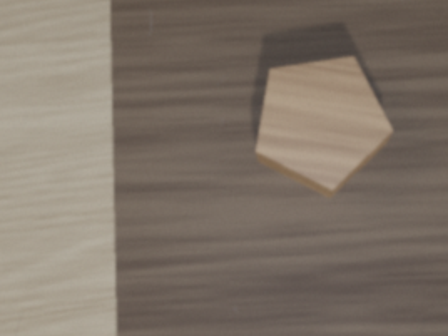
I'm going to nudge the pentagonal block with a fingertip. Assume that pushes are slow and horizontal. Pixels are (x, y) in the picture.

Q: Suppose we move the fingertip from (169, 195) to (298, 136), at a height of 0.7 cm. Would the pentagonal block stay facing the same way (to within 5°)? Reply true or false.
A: true

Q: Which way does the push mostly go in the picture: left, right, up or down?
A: right
